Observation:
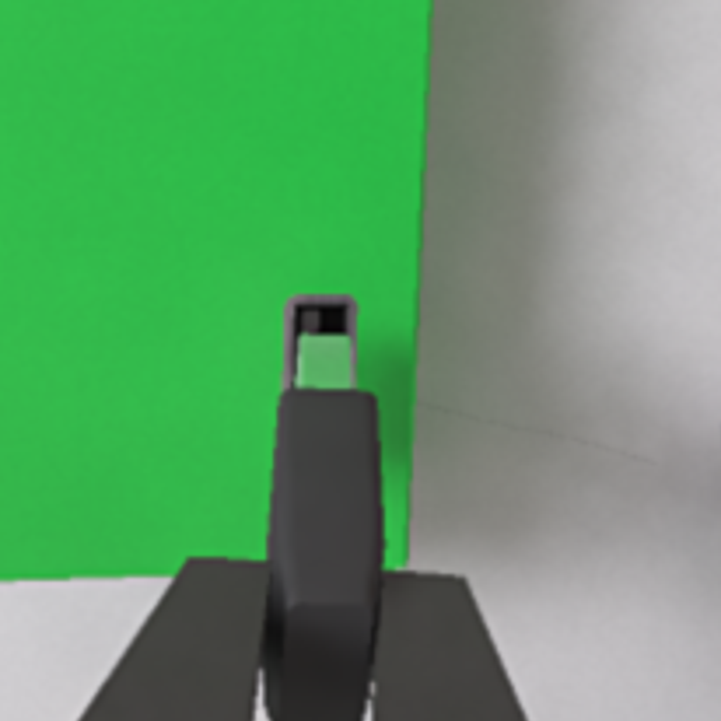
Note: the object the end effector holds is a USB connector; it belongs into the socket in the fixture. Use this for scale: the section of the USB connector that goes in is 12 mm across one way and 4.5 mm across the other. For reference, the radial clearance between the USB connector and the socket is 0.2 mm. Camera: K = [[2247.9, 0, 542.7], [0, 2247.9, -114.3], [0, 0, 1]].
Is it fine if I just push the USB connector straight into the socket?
No. Swing the USB connector's back end 2.4° right and 3.2° toward the camera, pivoting on its tip. Roll it 2.7° counterclockwise, as seen from its back end. Move the USB connector 0.7 mm toward the camera. Then push it straight in.
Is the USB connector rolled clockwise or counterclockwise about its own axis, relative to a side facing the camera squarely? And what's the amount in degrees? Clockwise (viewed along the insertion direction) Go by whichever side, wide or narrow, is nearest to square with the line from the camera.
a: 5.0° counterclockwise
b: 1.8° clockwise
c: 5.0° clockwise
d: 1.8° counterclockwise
c
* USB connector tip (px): [320, 392]
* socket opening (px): [319, 364]
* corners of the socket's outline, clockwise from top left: [293, 302], [349, 301], [345, 424], [290, 425]
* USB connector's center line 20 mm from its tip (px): [322, 532]
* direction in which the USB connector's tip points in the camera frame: [-0.10, -0.35, 0.93]
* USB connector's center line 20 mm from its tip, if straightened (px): [331, 519]
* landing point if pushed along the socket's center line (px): [318, 371]
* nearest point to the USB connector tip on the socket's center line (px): [321, 385]
